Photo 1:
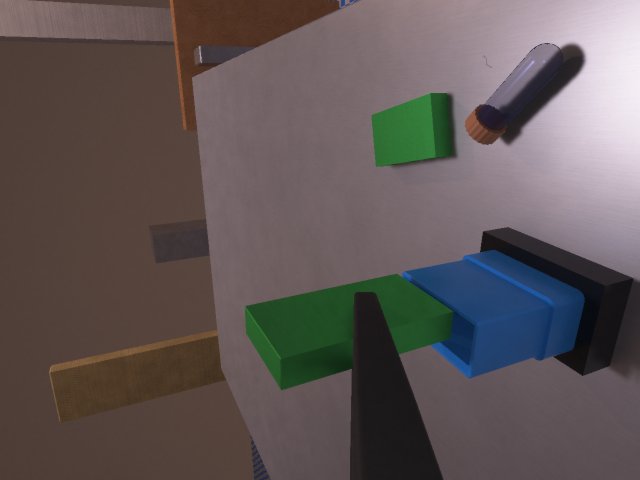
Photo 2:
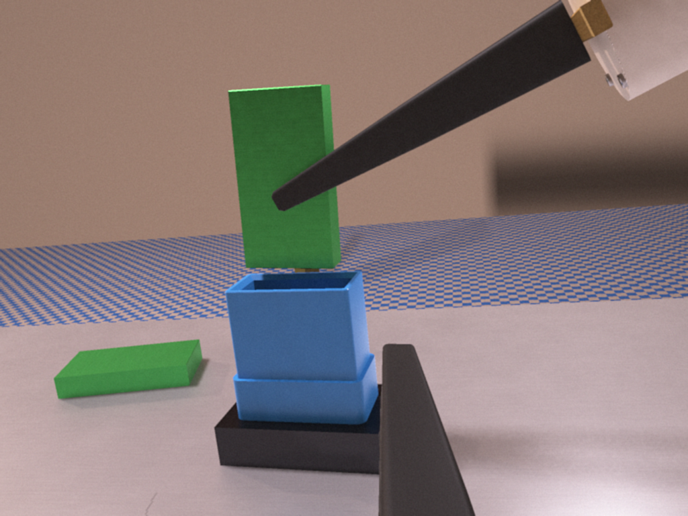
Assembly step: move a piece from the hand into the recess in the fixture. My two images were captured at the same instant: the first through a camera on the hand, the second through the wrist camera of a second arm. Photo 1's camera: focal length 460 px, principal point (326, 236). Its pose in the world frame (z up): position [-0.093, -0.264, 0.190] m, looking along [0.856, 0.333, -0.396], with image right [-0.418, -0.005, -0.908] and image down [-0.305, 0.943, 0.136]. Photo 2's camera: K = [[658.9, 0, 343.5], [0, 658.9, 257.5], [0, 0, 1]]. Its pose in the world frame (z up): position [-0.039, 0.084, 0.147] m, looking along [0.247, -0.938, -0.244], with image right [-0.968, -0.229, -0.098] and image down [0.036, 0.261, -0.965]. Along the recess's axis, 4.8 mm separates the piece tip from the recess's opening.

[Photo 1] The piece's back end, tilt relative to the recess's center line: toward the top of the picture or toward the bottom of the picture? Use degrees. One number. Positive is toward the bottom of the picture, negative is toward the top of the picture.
1

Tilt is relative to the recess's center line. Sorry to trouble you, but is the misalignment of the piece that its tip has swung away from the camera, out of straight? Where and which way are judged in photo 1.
Yes

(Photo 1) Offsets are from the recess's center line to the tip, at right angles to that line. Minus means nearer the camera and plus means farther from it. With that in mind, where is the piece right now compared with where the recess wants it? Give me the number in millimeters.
-3 mm

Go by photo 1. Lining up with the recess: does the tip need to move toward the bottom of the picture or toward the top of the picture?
Down

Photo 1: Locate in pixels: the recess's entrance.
(433, 320)

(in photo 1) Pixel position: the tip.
(422, 303)

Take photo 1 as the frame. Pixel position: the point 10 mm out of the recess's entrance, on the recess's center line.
(414, 325)

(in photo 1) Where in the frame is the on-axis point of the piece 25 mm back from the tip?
(372, 316)

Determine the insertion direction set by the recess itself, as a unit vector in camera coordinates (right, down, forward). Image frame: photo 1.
[0.91, -0.14, 0.40]

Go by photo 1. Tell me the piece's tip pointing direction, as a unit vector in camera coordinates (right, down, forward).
[0.89, -0.14, 0.43]

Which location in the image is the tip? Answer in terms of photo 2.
(293, 264)

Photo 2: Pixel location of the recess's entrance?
(294, 281)

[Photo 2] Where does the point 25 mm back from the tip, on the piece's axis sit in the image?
(288, 206)

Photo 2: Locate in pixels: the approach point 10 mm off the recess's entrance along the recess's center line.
(291, 257)

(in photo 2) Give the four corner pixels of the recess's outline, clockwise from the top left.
(235, 289), (252, 275), (352, 273), (340, 286)

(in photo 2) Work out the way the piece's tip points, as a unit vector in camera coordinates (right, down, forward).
[0.06, 0.97, 0.25]

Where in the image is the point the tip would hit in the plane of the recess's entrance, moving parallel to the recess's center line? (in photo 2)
(295, 275)

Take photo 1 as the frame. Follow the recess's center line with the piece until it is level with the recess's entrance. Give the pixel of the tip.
(431, 301)
